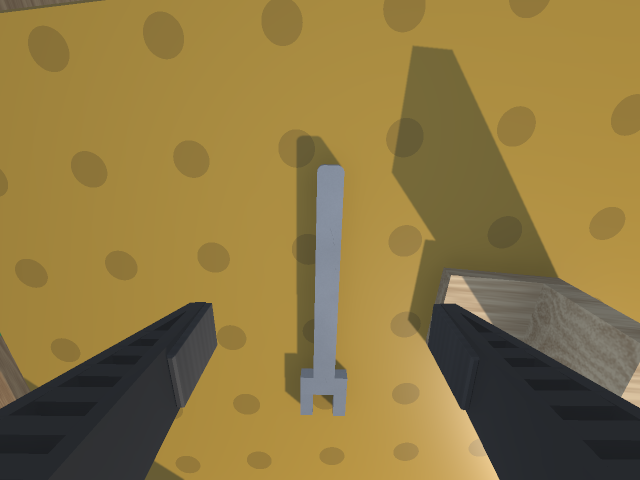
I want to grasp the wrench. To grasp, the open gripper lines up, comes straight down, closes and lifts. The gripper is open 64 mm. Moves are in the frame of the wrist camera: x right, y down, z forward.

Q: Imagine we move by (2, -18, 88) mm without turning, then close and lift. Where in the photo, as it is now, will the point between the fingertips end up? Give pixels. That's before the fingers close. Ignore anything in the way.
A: (324, 252)

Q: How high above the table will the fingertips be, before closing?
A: 3 mm

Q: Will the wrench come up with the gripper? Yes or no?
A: Yes

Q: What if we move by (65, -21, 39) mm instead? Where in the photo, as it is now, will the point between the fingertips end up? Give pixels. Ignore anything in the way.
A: (470, 249)

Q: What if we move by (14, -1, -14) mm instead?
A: (380, 337)

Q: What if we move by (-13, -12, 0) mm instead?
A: (280, 284)

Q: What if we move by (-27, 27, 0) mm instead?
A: (231, 413)
